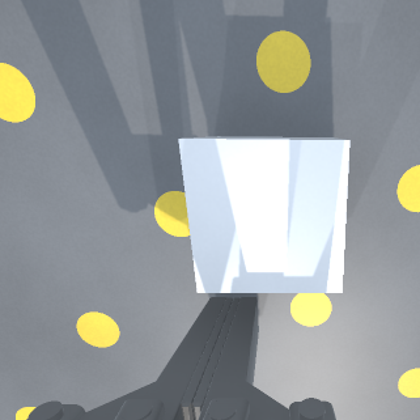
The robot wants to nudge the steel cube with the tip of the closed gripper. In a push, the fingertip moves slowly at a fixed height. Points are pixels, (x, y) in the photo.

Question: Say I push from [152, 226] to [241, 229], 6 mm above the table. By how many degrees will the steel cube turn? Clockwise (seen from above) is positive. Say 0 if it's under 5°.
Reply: -14
